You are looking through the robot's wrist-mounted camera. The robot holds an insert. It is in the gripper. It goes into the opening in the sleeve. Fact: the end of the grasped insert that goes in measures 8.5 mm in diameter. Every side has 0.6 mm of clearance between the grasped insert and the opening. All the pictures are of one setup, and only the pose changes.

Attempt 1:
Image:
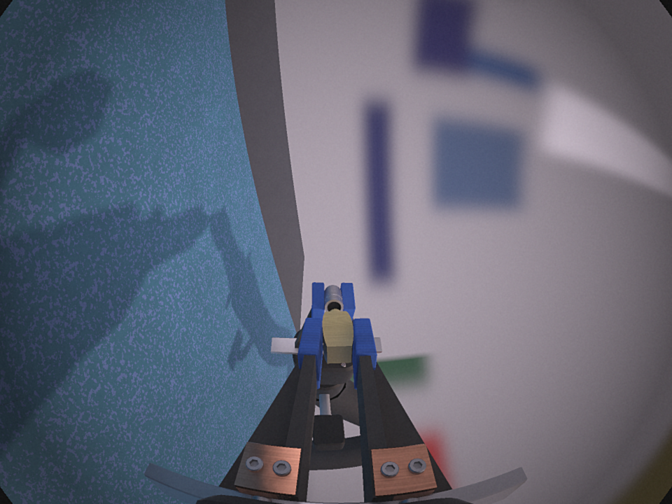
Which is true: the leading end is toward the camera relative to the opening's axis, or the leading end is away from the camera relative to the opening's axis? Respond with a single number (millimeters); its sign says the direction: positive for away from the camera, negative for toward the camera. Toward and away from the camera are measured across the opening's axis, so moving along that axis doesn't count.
-0.1
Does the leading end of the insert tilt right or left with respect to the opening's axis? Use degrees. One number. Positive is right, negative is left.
0
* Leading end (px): (335, 314)
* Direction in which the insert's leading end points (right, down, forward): [-0.06, -0.31, 0.95]

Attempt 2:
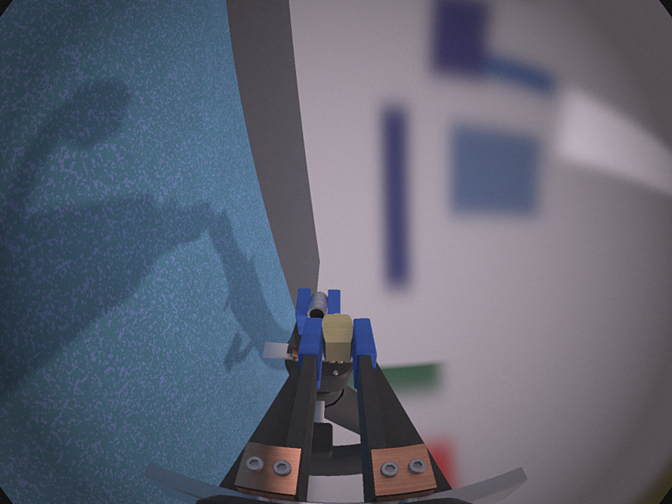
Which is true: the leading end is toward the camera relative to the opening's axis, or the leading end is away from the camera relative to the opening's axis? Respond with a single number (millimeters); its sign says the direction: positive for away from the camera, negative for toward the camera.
0.2
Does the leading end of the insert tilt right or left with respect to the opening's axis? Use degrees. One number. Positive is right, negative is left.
-1
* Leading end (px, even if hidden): (336, 318)
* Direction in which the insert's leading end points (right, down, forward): [-0.01, -0.18, 0.98]
